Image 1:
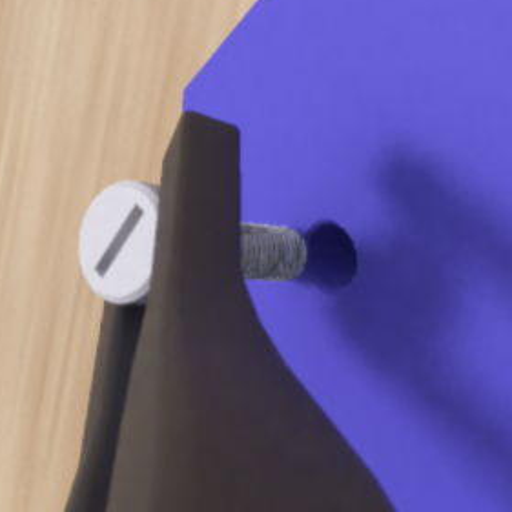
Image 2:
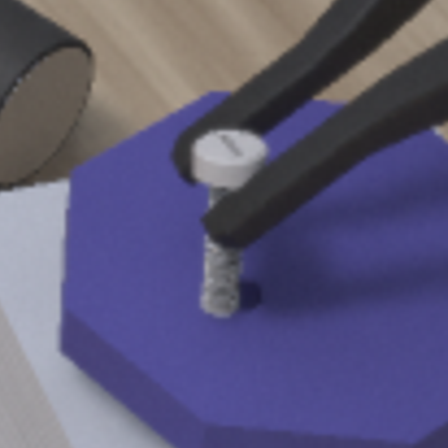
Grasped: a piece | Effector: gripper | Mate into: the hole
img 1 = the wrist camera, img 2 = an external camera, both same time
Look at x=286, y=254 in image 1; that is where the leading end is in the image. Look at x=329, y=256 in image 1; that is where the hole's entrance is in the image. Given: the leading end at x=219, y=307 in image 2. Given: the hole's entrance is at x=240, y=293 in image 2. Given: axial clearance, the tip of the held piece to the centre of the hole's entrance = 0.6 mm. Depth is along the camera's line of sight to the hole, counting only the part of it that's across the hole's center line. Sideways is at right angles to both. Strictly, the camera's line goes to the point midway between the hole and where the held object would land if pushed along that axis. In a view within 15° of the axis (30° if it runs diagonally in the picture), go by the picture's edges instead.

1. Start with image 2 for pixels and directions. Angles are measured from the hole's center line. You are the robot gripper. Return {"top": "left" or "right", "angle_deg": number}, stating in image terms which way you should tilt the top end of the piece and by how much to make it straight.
{"top": "right", "angle_deg": 6}
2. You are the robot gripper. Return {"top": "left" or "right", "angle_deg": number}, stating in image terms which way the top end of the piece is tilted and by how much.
{"top": "left", "angle_deg": 6}
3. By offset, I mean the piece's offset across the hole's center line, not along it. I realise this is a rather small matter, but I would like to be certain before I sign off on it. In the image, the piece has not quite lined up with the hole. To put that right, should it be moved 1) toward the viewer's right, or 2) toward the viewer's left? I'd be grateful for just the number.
1
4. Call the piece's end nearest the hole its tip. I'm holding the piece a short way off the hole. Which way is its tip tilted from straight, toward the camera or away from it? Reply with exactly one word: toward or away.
toward
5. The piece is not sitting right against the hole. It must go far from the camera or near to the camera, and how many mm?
Far from the camera, by 3.3 mm.
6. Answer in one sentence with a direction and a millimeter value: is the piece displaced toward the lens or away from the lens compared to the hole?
It is displaced 3.3 mm toward the lens.
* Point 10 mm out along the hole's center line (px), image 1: x=234, y=282
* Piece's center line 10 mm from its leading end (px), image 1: x=206, y=248
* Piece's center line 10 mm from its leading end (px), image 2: x=225, y=224
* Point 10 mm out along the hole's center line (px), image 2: x=254, y=226
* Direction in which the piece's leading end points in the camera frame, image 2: [0.02, 0.81, 0.58]
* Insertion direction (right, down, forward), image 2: [-0.03, 0.63, 0.78]
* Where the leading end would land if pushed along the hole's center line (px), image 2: x=219, y=311
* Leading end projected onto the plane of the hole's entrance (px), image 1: x=291, y=253
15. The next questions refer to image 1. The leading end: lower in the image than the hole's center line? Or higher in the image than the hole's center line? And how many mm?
Higher, 1.0 mm
